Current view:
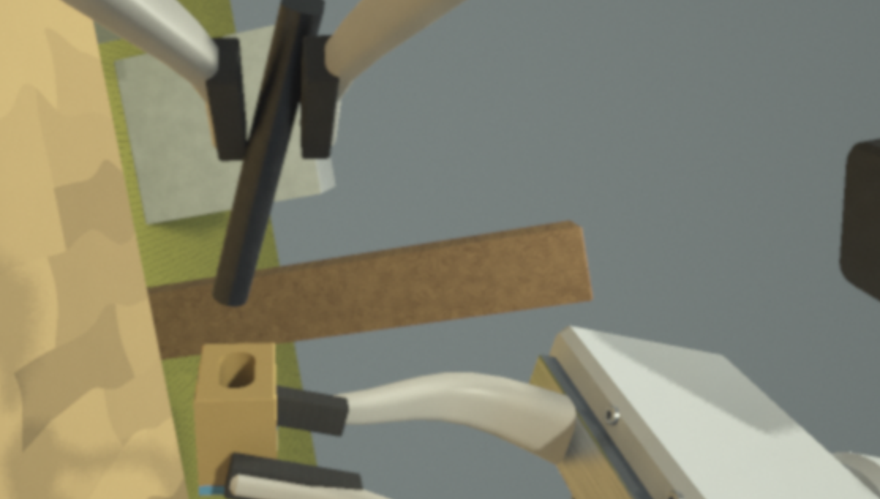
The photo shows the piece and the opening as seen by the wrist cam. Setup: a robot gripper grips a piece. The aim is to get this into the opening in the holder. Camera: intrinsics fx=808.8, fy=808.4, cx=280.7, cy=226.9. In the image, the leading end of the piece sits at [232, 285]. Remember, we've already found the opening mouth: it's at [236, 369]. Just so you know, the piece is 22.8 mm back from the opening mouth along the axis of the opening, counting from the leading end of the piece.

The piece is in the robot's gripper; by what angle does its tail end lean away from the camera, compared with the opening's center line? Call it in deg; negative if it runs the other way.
-11
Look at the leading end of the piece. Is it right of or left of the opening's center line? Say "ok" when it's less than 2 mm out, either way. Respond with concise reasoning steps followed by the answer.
Leading end at [232, 285], opening at [236, 369]
Gap along the axis ≈ 22.8 mm
Pushed straight in, it lands at [236, 381]
Its miss has a component of 0.9 px left
Scale that way ≈ 4.53 px/mm
Offset = 0.9 / 4.53 = 0.2 mm
Answer: ok
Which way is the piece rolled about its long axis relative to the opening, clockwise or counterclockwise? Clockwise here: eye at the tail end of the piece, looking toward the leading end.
Clockwise
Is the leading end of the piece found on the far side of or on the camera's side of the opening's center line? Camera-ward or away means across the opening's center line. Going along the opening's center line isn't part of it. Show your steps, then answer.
Leading end at [232, 285], opening at [236, 369]
Gap along the axis ≈ 22.8 mm
Pushed straight in, it lands at [236, 381]
Its miss has a component of 12.0 px towards the camera
Scale that way ≈ 2.28 px/mm
Offset = 12.0 / 2.28 = 5.3 mm
Answer: Camera's side
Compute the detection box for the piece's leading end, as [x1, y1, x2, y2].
[211, 265, 251, 307]
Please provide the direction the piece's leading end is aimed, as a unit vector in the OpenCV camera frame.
[-0.23, 0.85, 0.48]
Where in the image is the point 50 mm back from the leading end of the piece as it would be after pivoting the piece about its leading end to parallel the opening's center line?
[221, 41]
